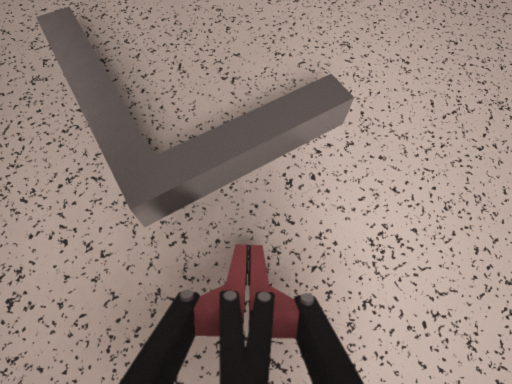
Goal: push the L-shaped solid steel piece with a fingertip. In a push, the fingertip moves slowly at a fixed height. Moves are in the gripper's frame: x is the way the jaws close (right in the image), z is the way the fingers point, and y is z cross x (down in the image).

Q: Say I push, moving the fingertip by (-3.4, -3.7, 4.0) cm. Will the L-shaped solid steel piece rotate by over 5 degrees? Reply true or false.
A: false

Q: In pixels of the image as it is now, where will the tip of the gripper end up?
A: (190, 155)
